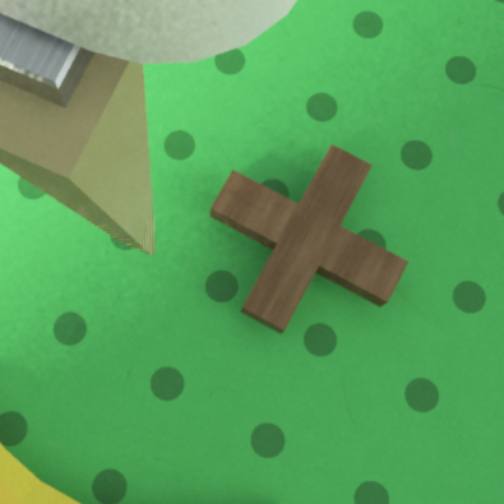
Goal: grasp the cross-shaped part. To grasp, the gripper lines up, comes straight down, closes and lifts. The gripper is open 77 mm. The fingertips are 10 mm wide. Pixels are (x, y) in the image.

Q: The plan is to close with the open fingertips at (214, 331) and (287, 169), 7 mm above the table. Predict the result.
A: It's held firmly, and lifts cleanly.
